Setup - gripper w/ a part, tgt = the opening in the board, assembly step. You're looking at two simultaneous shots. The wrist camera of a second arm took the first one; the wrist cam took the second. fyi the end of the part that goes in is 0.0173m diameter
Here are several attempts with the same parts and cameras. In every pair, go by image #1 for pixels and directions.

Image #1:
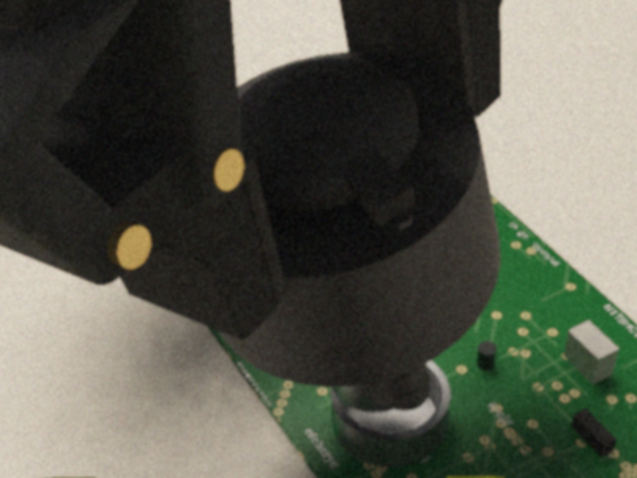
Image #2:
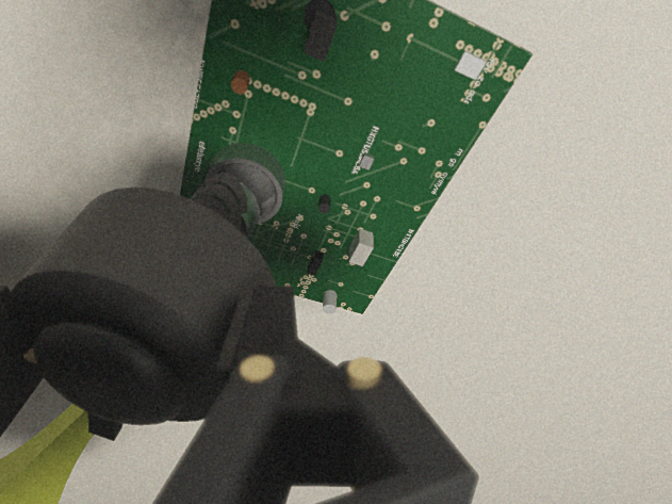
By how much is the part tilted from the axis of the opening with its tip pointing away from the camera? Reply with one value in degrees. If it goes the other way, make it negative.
+7

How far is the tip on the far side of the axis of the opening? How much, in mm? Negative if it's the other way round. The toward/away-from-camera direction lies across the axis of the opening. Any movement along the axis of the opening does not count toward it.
-1.4

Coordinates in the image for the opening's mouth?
(390, 392)

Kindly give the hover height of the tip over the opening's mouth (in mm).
6.7 mm

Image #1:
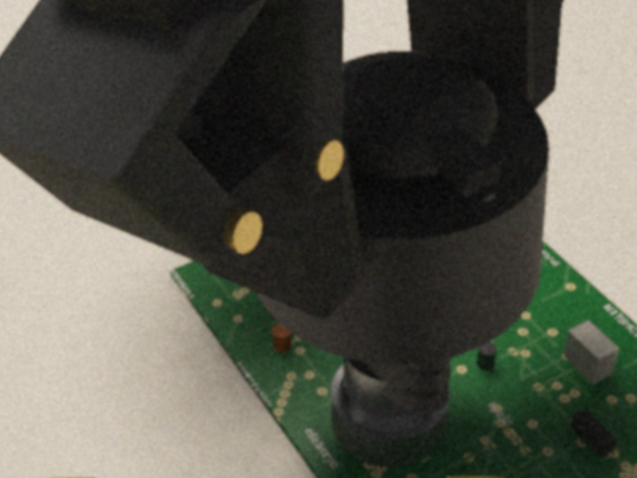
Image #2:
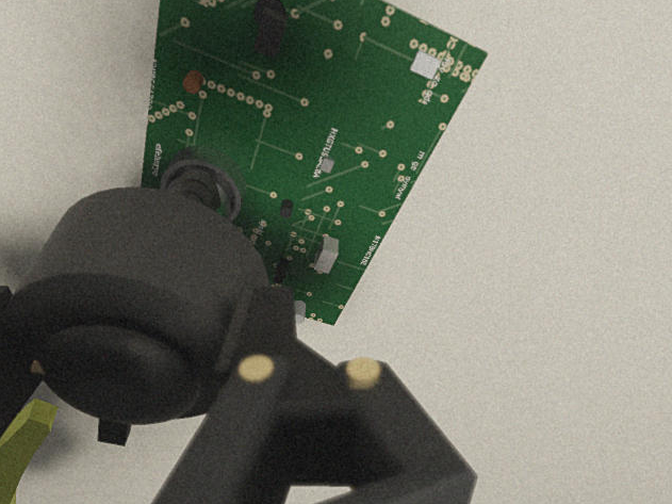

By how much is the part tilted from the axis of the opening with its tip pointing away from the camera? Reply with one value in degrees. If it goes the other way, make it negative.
0

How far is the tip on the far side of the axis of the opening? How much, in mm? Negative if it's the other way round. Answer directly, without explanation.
+0.1

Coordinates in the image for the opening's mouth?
(390, 392)

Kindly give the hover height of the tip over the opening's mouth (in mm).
2.7 mm

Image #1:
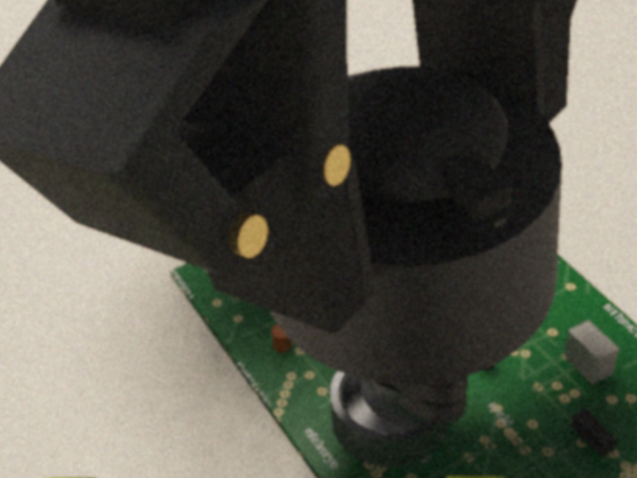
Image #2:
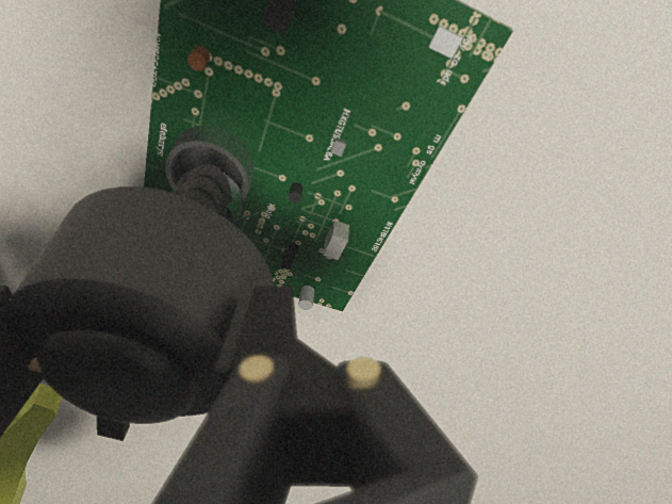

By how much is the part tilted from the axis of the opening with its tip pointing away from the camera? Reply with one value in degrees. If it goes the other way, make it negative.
+3

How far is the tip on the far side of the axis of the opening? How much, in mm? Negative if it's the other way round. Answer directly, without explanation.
-0.9

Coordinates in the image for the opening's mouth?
(390, 392)

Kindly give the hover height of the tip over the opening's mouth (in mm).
2.2 mm

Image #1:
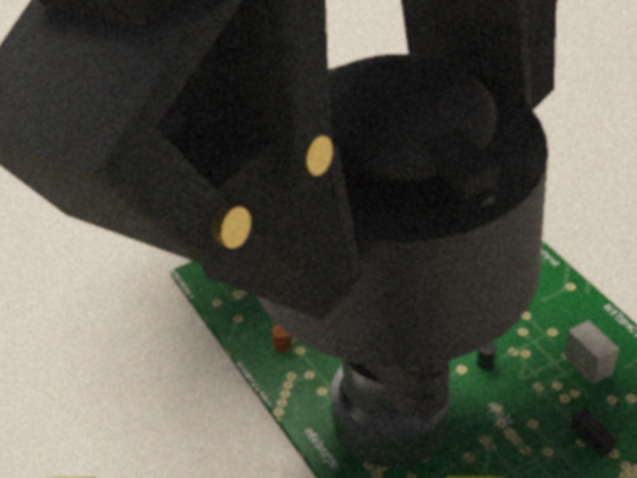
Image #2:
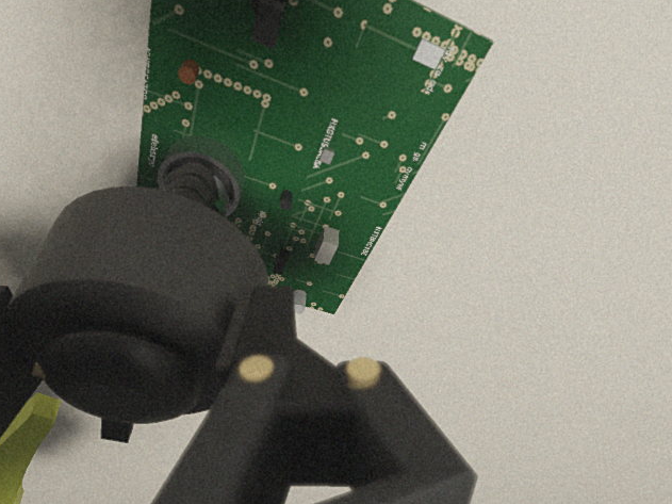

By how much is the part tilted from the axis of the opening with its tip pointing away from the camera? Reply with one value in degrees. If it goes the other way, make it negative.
0

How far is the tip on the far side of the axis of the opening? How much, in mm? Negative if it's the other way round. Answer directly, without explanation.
0.0

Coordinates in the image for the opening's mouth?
(390, 392)

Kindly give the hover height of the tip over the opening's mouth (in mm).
2.3 mm

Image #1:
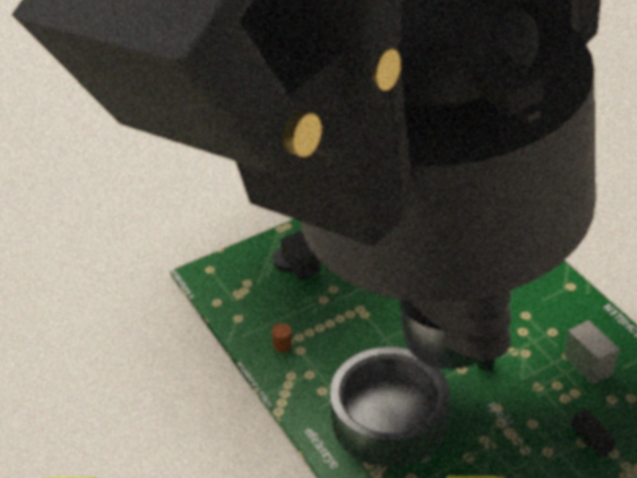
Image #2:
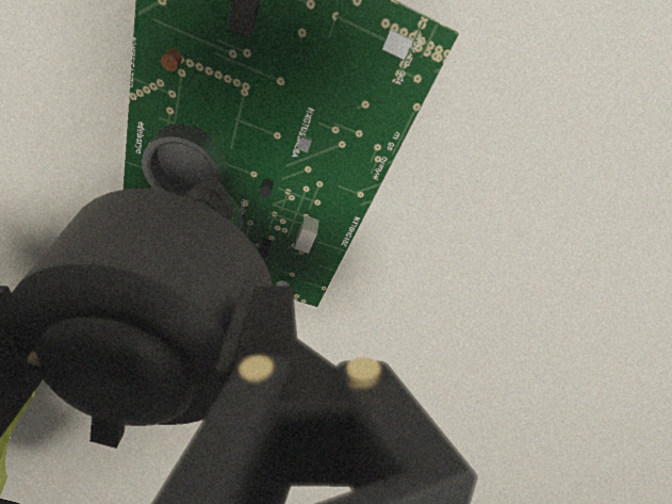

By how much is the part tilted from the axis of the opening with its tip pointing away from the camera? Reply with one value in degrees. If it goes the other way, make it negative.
-1

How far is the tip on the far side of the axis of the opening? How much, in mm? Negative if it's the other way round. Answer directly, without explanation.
+5.5

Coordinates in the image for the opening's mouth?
(390, 392)

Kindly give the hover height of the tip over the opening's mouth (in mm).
10.4 mm
